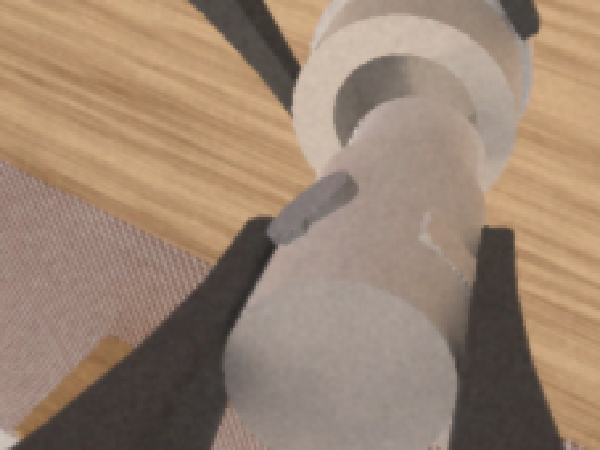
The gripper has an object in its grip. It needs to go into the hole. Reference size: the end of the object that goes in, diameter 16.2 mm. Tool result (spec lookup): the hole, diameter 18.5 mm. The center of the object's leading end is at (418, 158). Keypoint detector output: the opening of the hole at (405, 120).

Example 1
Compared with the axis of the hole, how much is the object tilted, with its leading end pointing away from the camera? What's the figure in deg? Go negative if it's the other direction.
2
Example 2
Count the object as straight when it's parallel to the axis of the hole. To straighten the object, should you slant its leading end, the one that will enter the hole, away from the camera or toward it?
toward
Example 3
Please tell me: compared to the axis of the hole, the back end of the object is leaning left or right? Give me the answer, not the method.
Left
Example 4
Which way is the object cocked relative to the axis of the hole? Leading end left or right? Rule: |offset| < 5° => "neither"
neither
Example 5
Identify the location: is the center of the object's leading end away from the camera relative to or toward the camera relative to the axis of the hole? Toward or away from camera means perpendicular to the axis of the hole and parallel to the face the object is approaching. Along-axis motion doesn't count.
Toward
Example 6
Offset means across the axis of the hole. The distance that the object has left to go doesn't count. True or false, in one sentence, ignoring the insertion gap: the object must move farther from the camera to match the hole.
True, it must move farther from the camera.
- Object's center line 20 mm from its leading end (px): (389, 241)
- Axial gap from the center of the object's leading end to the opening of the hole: 11.2 mm
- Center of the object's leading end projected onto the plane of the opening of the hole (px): (430, 117)
